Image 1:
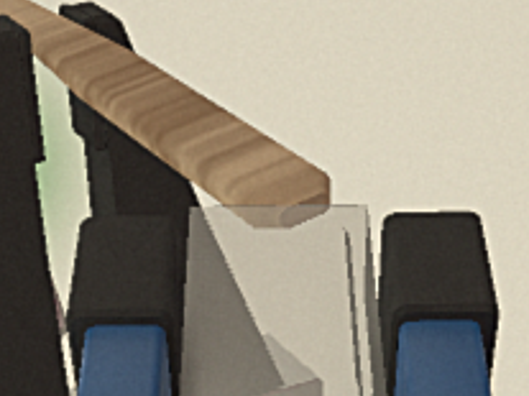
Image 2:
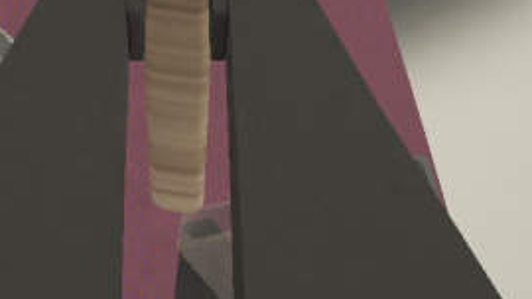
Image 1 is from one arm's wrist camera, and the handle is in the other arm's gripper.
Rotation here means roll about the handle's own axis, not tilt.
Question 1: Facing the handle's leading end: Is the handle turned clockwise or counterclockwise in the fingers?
counterclockwise
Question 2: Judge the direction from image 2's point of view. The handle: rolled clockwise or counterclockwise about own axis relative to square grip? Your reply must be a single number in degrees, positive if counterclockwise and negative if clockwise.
-10.3
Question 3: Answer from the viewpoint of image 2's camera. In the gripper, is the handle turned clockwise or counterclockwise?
clockwise
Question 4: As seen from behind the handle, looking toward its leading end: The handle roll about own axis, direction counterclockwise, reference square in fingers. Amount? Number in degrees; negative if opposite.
-10.3
